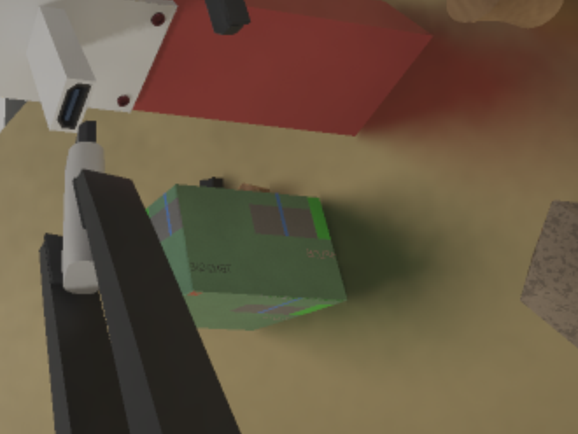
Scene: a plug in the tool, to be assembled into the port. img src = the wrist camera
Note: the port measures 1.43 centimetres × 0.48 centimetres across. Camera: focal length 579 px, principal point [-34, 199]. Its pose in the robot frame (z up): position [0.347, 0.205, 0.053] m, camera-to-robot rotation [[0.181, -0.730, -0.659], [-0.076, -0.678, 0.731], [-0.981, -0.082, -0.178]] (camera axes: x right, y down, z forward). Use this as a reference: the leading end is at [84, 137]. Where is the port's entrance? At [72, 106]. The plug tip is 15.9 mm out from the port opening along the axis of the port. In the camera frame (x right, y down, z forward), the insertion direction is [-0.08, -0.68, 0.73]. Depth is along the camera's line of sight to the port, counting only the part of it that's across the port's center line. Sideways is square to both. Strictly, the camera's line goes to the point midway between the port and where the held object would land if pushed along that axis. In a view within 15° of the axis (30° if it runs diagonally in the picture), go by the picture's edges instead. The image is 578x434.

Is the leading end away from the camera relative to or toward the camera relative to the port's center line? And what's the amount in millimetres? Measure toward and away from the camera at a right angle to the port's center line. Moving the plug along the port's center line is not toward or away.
Toward, 0.1 mm
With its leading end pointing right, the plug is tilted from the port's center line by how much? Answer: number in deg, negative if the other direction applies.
14
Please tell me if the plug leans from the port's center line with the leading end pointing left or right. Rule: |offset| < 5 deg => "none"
Right
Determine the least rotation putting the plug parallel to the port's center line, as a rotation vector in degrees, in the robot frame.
[10, 0, 11]
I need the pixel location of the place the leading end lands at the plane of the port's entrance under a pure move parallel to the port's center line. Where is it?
[72, 106]
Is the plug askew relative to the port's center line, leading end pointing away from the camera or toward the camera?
Toward
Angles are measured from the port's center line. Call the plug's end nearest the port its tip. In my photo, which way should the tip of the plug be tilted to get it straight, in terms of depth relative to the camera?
Away from the camera
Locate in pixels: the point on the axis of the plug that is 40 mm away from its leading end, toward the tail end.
[83, 255]
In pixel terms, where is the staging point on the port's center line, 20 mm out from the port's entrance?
[87, 146]
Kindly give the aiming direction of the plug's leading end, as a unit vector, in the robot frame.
[0.19, 0.97, -0.17]
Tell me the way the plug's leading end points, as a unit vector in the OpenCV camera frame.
[0.13, -0.78, 0.61]
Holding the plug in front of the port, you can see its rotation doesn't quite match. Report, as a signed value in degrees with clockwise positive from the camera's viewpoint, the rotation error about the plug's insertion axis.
-11 degrees
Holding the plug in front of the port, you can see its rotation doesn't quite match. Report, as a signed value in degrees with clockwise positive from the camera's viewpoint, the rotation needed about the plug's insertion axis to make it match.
+11 degrees
